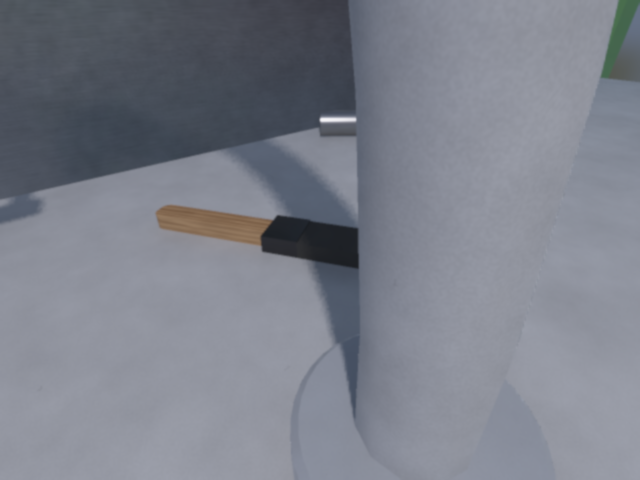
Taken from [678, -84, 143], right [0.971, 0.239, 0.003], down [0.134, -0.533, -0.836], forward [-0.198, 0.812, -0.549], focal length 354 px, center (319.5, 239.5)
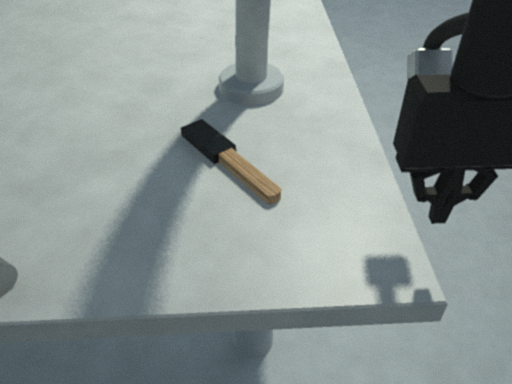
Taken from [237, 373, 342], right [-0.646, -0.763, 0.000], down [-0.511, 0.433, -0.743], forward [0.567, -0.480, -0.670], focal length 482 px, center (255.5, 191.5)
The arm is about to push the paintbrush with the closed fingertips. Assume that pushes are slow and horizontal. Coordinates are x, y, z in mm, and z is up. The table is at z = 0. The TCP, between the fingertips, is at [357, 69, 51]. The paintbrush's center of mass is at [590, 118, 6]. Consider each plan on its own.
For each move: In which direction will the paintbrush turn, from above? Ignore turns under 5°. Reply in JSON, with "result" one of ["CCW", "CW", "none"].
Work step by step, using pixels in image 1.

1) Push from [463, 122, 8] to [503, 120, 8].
Center of mass: [268, 232]
Path: [120, 208] to [163, 214]
Looking along the push, its line passes 1 mm right of the center of mass.
That leaves almost no lever to turn it.
Answer: {"result": "none"}

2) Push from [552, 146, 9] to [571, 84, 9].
Center of mass: [268, 232]
Path: [236, 205] to [221, 252]
Looking along the push, its line passes 28 mm right of the center of mass.
Pushing on the right turns it counterclockwise.
Answer: {"result": "CCW"}

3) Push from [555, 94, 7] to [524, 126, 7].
Center of mass: [268, 232]
Path: [207, 243] to [191, 214]
Looking along the push, its line passes 42 mm left of the center of mass.
Pushing on the left turns it clockwise.
Answer: {"result": "CW"}
